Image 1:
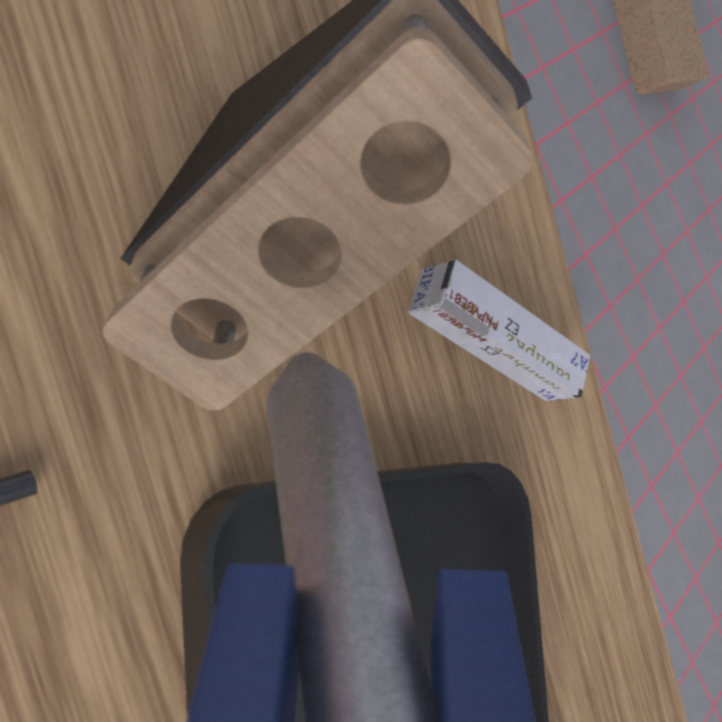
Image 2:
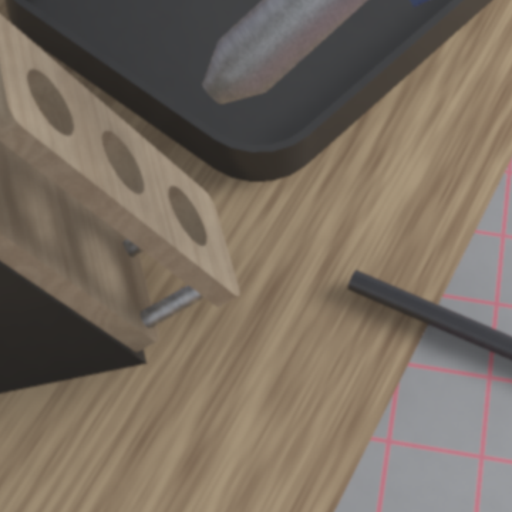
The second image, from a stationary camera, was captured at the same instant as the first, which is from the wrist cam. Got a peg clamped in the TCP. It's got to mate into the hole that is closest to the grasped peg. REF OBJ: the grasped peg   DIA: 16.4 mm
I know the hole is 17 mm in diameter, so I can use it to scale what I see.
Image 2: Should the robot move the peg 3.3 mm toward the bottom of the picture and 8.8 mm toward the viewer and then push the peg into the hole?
No. Swing the peg's back end 11° toward the bottom of the picture, pivoting on its leading end. Then make that move, and slide it straight in.

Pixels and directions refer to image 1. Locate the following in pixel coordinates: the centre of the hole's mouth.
[299, 253]

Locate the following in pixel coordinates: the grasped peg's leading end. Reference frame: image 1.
[305, 365]

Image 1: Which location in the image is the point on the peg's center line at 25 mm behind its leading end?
[323, 462]

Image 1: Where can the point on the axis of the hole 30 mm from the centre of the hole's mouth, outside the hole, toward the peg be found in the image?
[285, 346]

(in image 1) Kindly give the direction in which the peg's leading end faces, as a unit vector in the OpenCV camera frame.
[-0.17, -0.63, 0.75]

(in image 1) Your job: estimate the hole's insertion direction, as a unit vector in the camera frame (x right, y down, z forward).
[0.03, -0.64, 0.77]

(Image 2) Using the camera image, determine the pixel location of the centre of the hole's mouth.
[123, 162]

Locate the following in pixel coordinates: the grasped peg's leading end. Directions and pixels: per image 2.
[212, 93]

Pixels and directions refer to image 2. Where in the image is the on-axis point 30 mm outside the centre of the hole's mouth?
[231, 98]

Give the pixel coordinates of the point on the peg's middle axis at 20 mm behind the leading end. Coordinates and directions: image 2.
[274, 37]

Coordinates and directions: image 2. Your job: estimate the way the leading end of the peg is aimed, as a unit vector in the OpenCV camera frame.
[-0.72, 0.65, 0.22]

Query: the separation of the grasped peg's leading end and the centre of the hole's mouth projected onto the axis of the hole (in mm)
24.5

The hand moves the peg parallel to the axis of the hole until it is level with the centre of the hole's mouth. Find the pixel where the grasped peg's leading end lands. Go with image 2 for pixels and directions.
[126, 144]

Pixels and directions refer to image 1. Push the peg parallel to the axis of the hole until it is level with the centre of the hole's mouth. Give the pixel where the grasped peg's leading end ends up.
[315, 290]
